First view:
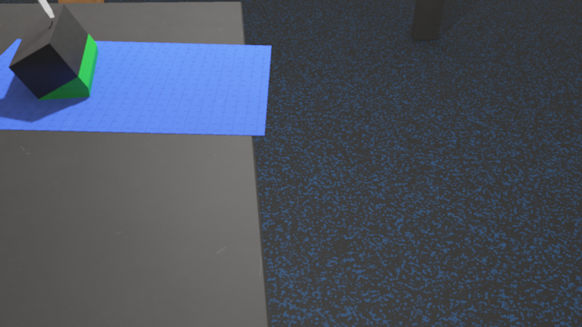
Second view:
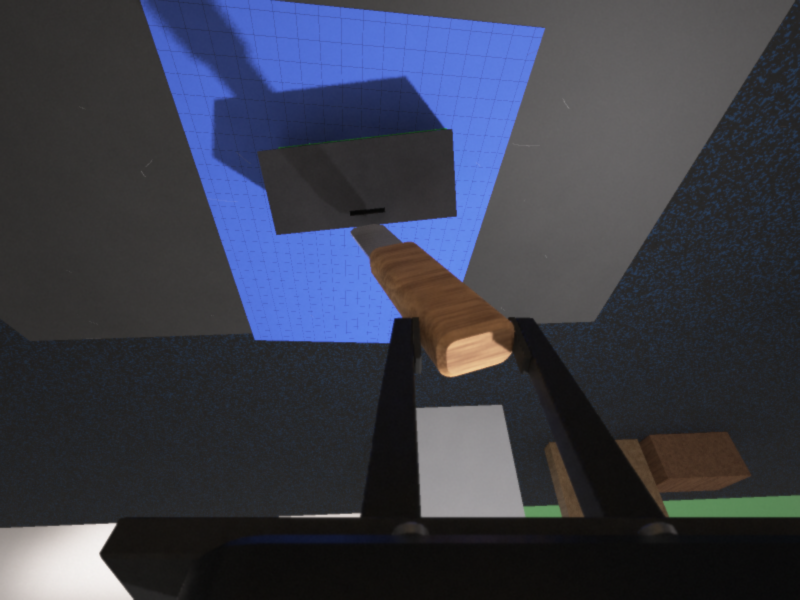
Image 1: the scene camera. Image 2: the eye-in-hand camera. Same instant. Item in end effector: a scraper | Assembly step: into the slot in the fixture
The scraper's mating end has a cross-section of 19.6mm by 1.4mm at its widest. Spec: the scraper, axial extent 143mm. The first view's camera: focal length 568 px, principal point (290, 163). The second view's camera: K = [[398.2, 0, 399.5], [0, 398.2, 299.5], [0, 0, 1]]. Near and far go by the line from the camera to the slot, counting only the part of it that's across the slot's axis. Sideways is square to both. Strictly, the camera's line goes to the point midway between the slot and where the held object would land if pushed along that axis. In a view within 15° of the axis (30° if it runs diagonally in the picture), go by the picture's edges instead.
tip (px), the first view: (52, 17)
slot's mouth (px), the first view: (50, 25)
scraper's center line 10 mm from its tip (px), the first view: (46, 8)
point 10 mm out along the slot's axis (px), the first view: (44, 17)
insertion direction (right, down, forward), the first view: [0.44, 0.68, 0.59]
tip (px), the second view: (364, 226)
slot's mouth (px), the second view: (367, 211)
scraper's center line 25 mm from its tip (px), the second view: (374, 237)
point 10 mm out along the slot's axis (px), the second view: (365, 215)
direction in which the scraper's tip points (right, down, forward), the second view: [-0.29, -0.39, 0.87]
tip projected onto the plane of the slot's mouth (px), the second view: (365, 224)
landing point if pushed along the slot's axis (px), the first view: (56, 22)
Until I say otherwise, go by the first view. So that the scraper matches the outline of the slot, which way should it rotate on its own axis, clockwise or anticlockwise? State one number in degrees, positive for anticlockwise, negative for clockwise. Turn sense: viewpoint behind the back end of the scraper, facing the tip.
-1
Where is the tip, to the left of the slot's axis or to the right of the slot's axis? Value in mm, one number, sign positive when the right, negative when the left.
6.0
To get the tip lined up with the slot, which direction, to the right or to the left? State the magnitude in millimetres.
6.0 mm left
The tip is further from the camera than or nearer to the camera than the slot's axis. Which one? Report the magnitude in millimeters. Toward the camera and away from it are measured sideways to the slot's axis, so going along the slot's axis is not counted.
4.5 mm nearer
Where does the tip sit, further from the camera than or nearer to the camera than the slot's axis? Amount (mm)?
4.5 mm nearer
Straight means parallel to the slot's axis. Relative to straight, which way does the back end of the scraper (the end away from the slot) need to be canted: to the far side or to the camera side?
Camera side
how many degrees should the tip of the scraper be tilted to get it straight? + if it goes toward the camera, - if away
-16°
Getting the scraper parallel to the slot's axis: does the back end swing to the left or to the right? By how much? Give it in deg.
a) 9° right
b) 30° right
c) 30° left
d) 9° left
d
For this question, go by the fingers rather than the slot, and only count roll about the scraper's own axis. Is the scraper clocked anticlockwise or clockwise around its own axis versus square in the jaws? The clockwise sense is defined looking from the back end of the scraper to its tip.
anticlockwise
